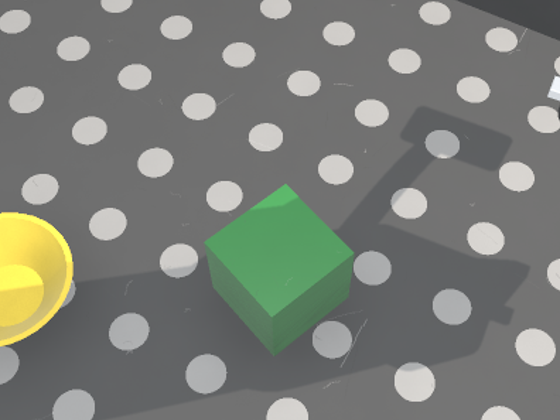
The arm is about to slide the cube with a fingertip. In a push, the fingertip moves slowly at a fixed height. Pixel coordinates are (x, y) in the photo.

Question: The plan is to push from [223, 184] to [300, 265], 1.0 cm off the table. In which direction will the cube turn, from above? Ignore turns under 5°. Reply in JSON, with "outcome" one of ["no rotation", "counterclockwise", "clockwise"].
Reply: {"outcome": "clockwise"}
